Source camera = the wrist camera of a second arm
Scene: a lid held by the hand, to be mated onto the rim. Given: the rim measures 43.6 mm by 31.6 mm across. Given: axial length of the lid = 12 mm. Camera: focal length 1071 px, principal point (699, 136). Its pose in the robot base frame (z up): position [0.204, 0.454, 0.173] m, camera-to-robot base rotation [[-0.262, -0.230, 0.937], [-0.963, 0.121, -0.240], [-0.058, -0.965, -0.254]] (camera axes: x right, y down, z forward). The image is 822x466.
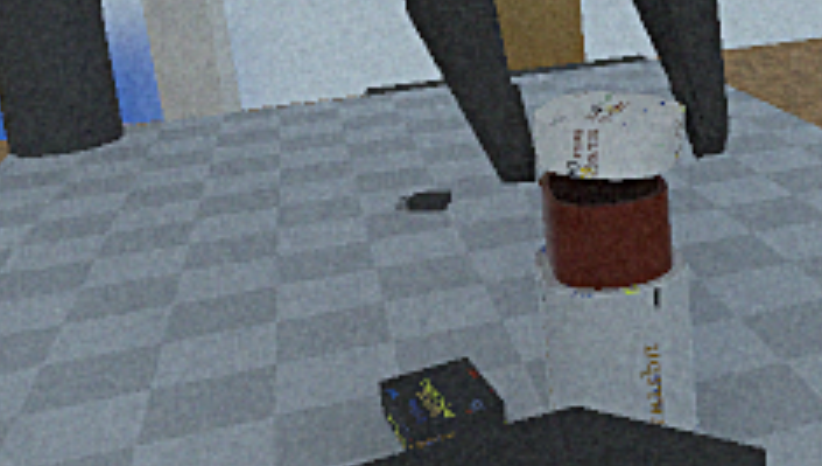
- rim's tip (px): (602, 181)
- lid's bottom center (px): (610, 154)
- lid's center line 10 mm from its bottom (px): (611, 118)
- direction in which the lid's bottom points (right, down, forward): [-0.05, 0.97, 0.23]
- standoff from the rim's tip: 6.2 mm
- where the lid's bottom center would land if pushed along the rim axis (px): (612, 177)

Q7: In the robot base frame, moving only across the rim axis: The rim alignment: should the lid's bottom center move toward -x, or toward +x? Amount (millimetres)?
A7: Can't tell exactly from this view: probably between 10.0 mm -x and 2.0 mm +x. A closer look or another angle would help.

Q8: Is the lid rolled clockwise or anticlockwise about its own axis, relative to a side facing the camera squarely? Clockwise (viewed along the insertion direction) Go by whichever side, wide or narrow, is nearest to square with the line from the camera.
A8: clockwise

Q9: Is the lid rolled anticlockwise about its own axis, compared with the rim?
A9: no

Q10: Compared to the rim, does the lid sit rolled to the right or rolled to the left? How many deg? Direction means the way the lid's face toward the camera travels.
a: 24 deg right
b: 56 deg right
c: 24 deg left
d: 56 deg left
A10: c

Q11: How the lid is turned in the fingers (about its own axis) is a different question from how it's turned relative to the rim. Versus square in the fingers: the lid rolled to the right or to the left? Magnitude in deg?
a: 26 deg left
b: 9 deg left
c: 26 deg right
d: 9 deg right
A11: a

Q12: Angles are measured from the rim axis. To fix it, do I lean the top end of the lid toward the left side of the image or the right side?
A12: Left side

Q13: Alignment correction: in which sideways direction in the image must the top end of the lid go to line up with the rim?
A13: Left

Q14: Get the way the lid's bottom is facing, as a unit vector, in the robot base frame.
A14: [0.01, 0.11, -0.99]

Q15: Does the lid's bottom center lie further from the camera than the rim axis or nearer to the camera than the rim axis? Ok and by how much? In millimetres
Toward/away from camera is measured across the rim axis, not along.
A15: Unclear from this view: somewhere between 0.0 mm and 13.0 mm further. A closer look or another angle would help.

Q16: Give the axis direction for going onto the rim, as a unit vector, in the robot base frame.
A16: [0.00, 0.00, -1.00]
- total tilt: 7 deg
